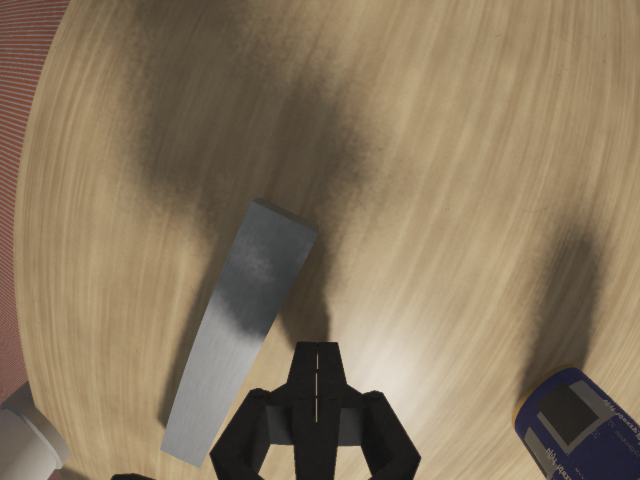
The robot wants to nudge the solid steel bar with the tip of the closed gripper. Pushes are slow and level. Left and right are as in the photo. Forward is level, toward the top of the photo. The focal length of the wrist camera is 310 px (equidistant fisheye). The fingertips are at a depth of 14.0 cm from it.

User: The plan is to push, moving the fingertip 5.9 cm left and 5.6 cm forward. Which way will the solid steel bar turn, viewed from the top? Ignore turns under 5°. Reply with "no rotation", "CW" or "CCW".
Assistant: CCW

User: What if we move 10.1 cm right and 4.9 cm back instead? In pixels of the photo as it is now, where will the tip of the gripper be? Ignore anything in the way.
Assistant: [483, 412]
